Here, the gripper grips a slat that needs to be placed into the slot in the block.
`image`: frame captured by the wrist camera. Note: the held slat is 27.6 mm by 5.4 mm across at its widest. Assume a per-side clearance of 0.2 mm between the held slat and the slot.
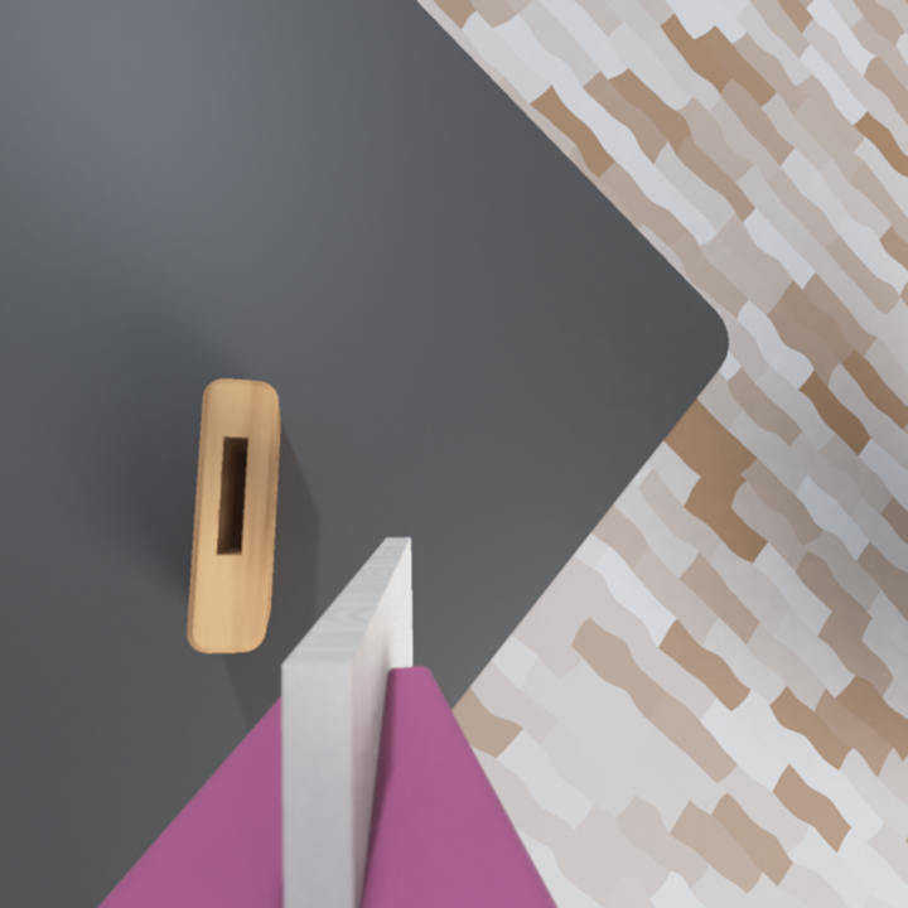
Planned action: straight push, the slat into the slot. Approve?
No. Tilt the slat's rear end 13° to the right and 4° toward the top of the picture, pivoting on its leading end. Turn it 3° clockwise, as seen from its rear end. Move the slat 38 mm to the left and 23 mm toward the top of the picture. Then slide it straight in.
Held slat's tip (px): (399, 599)
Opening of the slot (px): (232, 495)
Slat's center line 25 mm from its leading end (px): (390, 626)
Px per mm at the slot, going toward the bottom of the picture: 4.2
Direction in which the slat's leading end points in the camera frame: [-0.02, 0.04, 1.00]
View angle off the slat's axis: 12°
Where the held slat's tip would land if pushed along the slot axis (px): (388, 591)
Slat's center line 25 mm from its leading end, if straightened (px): (421, 615)
